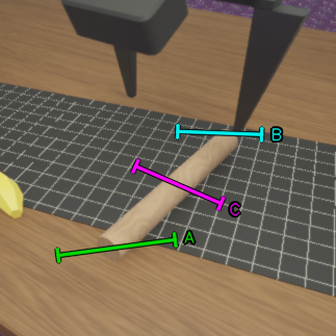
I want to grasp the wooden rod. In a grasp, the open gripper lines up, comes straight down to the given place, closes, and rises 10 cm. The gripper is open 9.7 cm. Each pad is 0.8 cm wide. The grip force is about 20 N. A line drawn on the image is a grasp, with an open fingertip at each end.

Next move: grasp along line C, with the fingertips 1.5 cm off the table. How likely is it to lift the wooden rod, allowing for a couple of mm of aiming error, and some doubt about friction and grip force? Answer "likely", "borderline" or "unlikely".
likely
